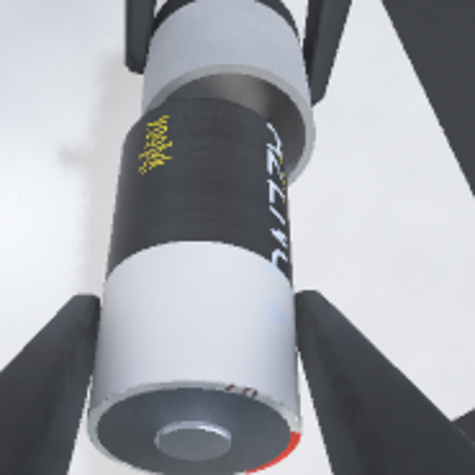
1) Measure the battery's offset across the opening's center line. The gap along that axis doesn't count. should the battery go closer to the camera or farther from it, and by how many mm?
farther from the camera, 2.9 mm

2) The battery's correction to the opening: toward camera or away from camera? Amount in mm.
Away from camera, 2.9 mm.

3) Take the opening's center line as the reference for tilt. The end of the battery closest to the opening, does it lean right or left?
It leans right.

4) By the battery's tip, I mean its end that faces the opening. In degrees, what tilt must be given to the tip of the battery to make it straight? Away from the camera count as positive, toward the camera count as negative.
+5°

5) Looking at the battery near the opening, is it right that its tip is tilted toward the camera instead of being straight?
Yes

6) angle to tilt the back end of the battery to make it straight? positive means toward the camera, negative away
+5°

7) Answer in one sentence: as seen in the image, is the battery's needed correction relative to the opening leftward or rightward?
Its needed correction is rightward.

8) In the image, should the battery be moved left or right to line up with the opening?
Right

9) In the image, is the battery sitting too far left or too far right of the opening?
Left
